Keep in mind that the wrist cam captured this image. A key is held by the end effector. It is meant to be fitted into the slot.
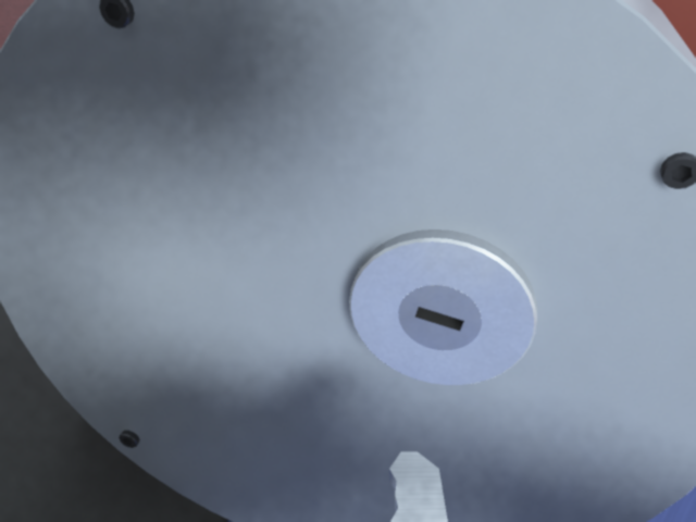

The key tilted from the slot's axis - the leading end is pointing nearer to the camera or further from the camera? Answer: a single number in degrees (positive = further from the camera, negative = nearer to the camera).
8
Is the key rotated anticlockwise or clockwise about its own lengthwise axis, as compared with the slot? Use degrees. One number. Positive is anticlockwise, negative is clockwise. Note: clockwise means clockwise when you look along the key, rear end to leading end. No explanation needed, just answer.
12
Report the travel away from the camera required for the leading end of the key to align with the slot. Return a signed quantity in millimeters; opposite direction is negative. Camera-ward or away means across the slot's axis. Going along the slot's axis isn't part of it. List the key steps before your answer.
Leading end at [408, 457], slot at [439, 318]
Gap along the axis ≈ 23.1 mm
Pushed straight in, it lands at [432, 345]
Its miss has a component of 27.2 px further from the camera
Scale that way ≈ 4.67 px/mm
Offset = 27.2 / 4.67 = 5.8 mm
Final answer: -5.8
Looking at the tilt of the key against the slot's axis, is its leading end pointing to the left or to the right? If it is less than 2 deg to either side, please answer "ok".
Left
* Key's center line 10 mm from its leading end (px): [415, 518]
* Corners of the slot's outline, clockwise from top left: [418, 306], [464, 320], [460, 331], [414, 316]
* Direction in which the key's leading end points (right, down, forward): [0.00, -0.47, 0.88]
